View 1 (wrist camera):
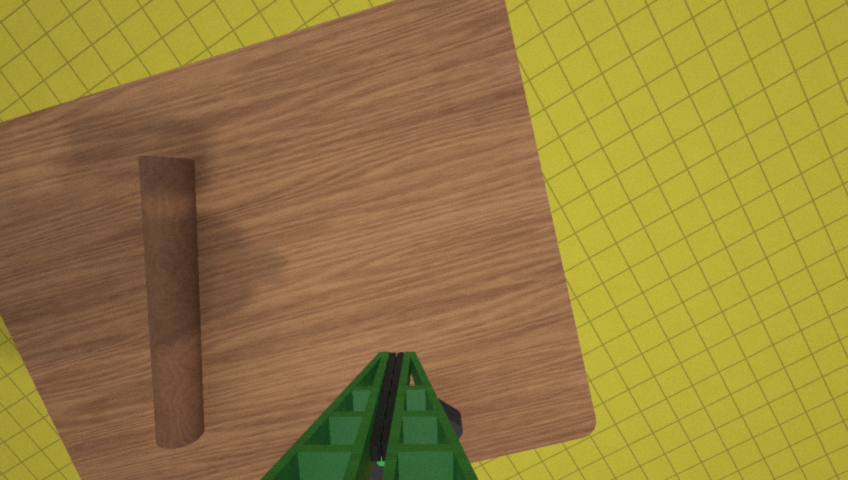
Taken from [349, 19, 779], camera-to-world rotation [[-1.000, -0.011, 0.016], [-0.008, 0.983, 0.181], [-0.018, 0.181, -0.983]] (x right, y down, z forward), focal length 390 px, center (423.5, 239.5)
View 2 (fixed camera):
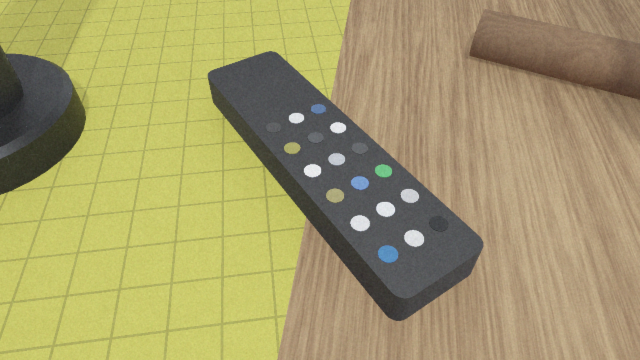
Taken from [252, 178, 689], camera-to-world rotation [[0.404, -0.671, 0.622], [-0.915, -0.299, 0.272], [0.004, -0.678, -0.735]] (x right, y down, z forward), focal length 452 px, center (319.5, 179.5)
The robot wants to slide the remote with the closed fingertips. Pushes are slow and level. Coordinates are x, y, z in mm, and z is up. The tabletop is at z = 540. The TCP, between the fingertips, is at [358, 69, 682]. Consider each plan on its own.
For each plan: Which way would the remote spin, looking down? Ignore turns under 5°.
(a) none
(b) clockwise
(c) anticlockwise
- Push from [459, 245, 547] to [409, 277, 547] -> c
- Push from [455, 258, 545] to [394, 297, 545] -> c
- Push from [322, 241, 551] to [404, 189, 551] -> c
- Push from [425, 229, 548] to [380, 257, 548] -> c
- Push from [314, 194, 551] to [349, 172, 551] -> c
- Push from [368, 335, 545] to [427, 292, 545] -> b
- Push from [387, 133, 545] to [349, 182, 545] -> b
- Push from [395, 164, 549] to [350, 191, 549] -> b
